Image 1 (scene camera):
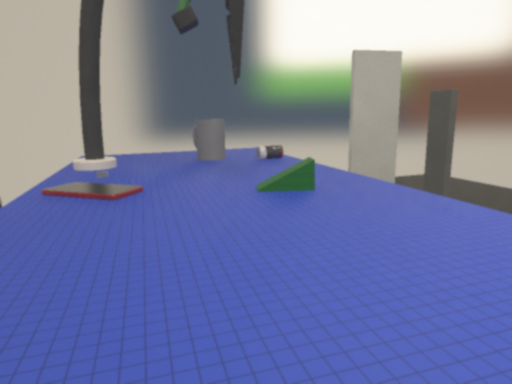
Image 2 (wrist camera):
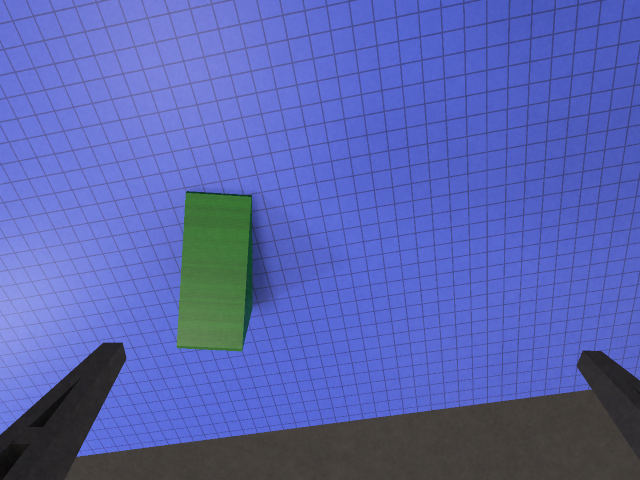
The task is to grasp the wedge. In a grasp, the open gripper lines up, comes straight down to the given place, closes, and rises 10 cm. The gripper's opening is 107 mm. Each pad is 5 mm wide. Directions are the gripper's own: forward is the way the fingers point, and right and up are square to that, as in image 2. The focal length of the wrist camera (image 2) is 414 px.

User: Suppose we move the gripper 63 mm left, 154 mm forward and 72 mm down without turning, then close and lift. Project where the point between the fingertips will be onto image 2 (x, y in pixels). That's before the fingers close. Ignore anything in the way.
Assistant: (231, 270)

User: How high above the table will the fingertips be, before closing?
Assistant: 8 mm

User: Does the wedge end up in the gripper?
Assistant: Yes
